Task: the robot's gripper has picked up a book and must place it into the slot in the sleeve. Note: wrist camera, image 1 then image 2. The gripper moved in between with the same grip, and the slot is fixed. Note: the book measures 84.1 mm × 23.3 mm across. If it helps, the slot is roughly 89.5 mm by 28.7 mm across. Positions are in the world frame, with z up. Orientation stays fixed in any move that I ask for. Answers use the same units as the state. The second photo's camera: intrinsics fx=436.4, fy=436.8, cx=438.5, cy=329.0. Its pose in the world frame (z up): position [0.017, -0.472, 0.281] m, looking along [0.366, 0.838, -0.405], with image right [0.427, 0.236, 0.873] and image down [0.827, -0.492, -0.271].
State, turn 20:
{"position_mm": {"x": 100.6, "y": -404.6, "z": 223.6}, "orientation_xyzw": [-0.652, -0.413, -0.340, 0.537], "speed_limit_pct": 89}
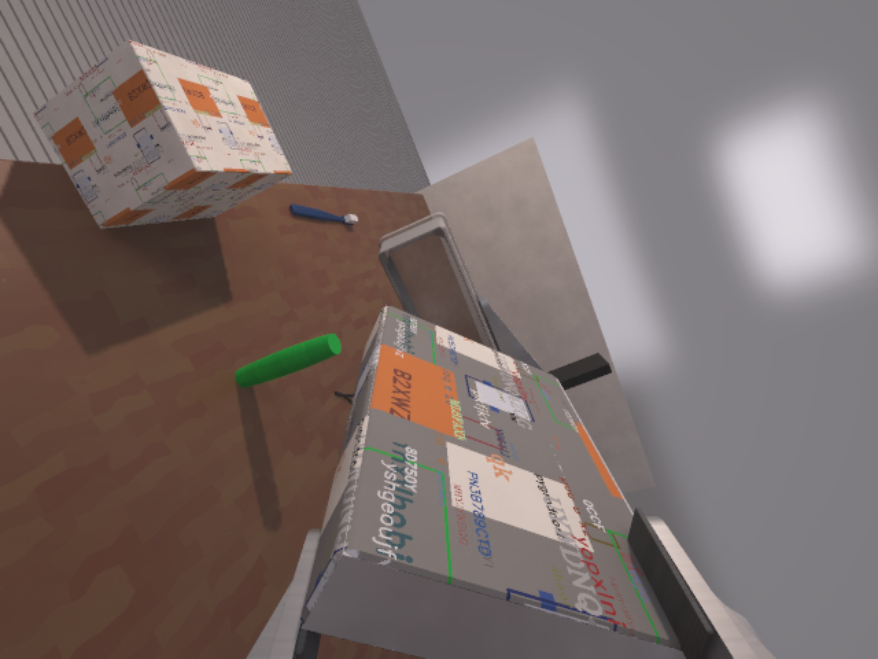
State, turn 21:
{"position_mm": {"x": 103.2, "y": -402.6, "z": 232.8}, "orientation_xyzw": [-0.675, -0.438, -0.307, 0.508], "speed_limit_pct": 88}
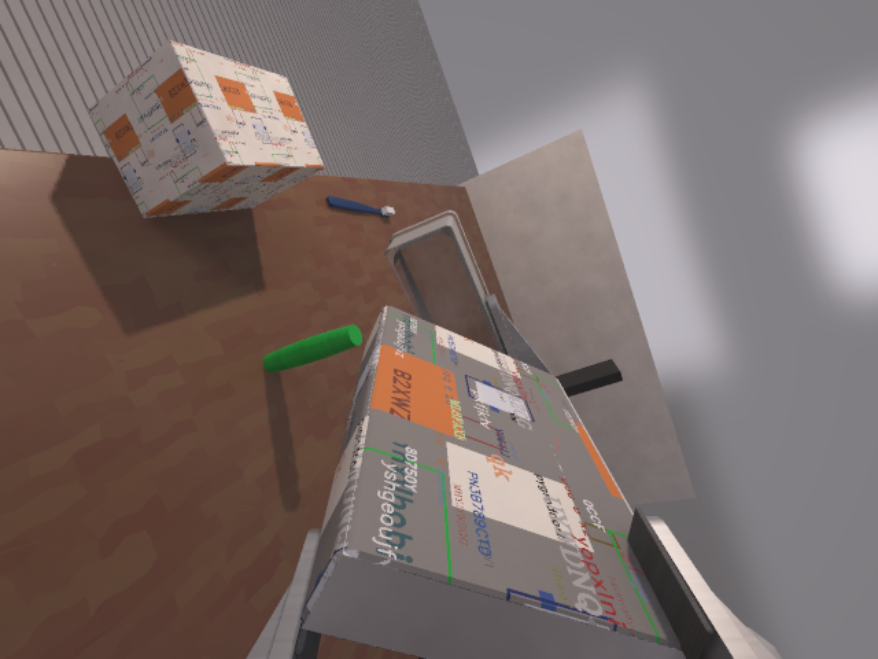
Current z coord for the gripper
232.8 mm
